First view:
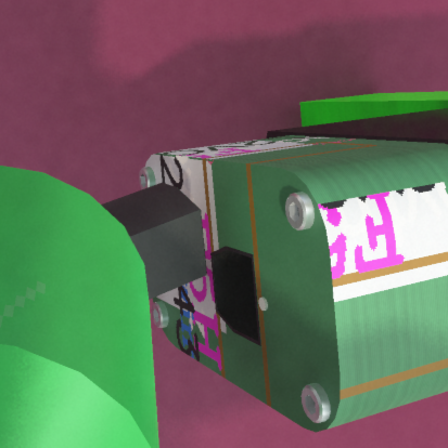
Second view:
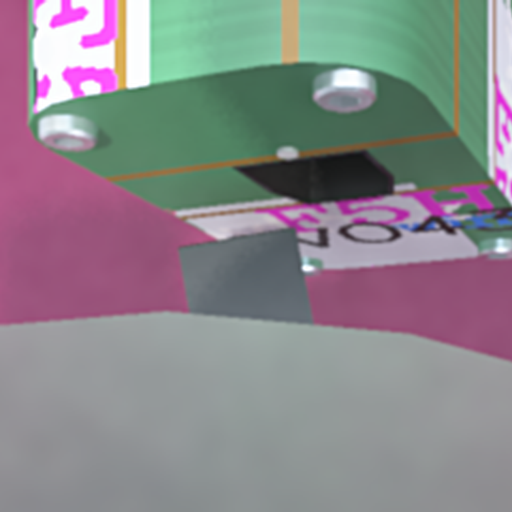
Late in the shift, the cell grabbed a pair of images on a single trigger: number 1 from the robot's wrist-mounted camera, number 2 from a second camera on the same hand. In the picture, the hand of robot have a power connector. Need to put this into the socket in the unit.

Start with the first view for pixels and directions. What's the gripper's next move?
Tilt the power connector's rear end 11 deg up in the image and 3 deg toward the camera, pivoting on its leading end. Twist it 22 deg counterclockwise, as seen from its rear end. Shift the power connector 12.3 mm down in the image and 1.0 mm toward the camera. Then slide it straight in.
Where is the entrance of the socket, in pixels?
(234, 291)
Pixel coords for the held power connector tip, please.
(184, 222)
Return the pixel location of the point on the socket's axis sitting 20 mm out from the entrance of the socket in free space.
(118, 316)
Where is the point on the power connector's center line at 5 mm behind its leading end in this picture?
(157, 233)
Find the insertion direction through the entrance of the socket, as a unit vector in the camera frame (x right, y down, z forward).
[0.90, -0.11, 0.43]
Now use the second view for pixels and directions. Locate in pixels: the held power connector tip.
(241, 255)
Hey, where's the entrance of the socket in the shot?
(325, 180)
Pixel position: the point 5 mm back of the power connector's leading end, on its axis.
(249, 298)
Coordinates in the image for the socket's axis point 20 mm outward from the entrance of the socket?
(325, 370)
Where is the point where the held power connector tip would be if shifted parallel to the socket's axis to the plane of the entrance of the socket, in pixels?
(241, 202)
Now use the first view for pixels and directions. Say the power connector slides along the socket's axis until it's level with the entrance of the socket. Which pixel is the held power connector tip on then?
(216, 217)
